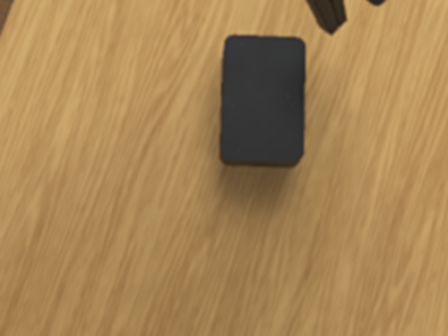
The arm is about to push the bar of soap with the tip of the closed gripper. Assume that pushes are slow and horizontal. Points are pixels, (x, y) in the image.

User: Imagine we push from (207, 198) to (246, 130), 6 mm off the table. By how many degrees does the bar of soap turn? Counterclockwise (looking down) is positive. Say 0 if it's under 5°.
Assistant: 0

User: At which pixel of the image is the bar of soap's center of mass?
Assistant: (262, 101)

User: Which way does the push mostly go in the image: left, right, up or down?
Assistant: up
